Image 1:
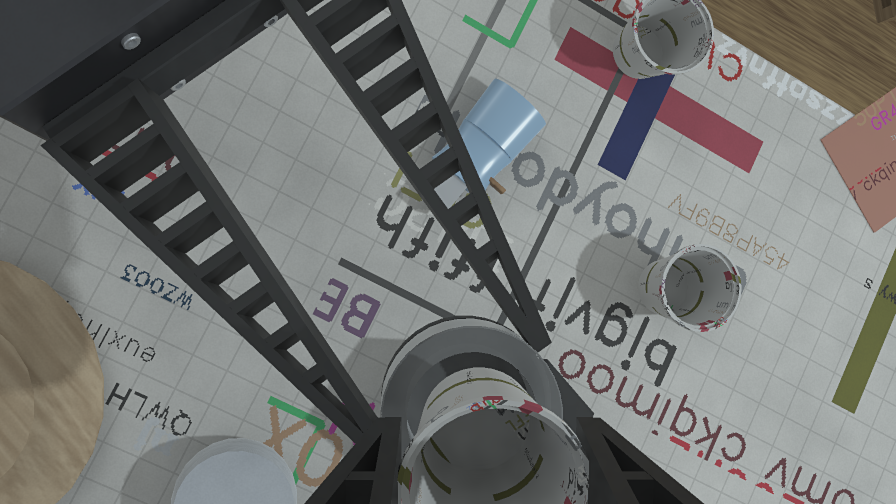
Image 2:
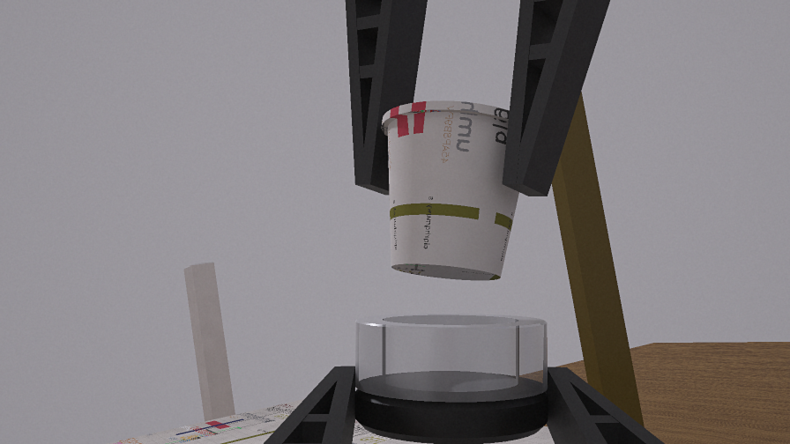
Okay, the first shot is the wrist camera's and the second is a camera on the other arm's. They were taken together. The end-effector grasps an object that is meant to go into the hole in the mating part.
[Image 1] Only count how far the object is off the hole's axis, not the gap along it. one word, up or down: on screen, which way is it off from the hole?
up

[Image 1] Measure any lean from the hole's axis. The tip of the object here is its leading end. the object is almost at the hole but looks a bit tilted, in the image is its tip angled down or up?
its tip is angled up.
